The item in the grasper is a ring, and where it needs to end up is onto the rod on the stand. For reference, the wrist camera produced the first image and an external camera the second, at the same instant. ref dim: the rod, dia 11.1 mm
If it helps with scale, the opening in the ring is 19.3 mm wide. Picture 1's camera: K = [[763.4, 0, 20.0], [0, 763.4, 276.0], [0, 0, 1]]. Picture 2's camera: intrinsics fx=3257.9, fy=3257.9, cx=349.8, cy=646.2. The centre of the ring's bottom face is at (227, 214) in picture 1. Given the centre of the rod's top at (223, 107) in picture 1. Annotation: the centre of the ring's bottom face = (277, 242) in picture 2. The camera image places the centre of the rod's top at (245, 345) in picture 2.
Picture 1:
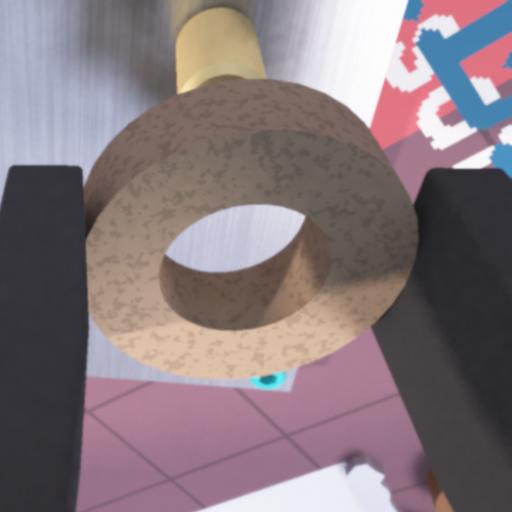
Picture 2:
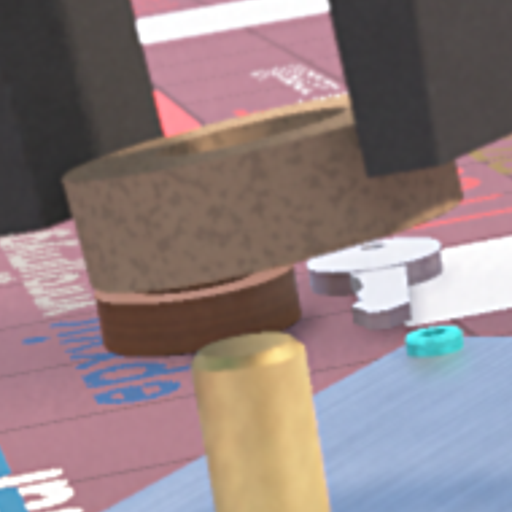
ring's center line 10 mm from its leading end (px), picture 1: (242, 266)
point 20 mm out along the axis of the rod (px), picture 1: (235, 202)
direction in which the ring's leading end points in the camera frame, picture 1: [0.04, -0.66, 0.75]
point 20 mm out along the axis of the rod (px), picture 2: (211, 138)
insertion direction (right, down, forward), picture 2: [0.15, 0.94, 0.30]
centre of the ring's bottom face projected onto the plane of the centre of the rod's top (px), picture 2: (289, 316)
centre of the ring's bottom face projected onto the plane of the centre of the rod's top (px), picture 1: (224, 180)

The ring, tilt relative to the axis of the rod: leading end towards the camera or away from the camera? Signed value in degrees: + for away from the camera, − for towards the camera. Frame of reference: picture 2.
-3

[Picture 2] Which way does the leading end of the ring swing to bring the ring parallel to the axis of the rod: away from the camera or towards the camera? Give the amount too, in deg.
away, 3 degrees

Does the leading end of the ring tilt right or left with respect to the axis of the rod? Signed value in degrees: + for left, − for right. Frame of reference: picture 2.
-5

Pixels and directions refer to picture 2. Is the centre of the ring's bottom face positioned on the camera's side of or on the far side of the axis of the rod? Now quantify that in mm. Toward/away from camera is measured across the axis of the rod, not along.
far side, 9.8 mm

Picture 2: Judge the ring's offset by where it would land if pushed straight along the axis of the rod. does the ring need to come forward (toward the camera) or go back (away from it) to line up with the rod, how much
forward, 9.8 mm

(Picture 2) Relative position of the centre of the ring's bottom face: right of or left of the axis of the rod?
right
